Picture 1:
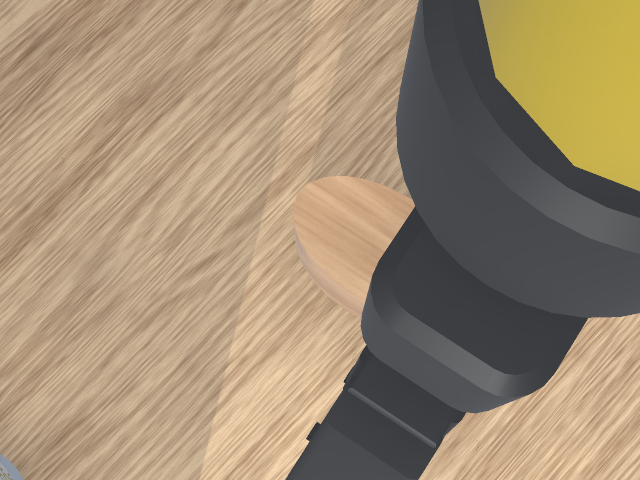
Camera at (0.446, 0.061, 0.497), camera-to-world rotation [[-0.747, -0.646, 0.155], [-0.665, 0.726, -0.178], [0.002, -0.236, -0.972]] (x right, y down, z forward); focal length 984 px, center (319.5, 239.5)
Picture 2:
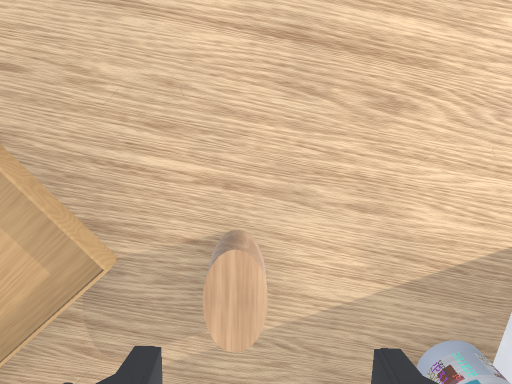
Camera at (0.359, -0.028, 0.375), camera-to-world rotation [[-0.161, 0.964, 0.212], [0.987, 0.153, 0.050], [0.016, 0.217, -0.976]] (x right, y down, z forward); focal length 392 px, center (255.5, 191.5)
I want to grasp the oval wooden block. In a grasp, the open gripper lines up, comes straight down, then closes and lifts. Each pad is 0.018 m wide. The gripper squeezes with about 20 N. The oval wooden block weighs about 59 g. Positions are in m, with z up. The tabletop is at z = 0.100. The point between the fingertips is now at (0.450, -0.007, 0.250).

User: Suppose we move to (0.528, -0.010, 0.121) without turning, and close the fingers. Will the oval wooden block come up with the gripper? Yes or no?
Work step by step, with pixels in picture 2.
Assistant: Open fingertips: (185, 344) and (289, 345)
Their height above the table: 0.021 m
Way in: clear.
The fingers overlap it by 0.019 m from their tips.
They only catch its edge, so the first finger pushes it aside.
Answer: No

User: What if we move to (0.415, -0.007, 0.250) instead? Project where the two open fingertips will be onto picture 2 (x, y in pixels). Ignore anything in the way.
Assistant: (173, 278) and (394, 280)

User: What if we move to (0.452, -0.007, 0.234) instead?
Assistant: (170, 345) and (358, 347)
